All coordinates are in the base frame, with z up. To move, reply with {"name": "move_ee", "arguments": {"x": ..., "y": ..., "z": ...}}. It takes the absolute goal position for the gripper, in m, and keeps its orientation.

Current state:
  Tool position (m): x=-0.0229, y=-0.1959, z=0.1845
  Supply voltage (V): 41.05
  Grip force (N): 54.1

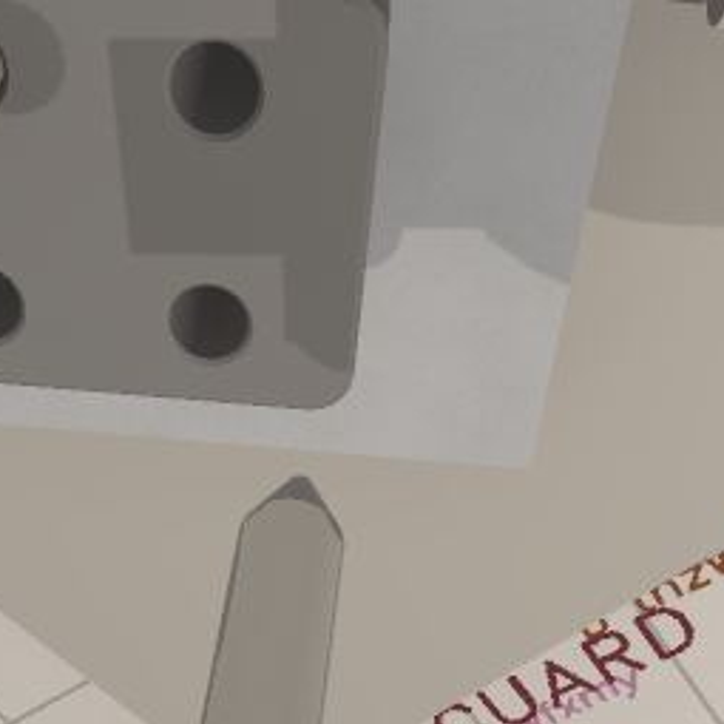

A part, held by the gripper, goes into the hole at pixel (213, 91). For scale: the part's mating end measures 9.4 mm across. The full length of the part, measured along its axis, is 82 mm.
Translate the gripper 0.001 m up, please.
{"name": "move_ee", "arguments": {"x": -0.0229, "y": -0.1959, "z": 0.1855}}
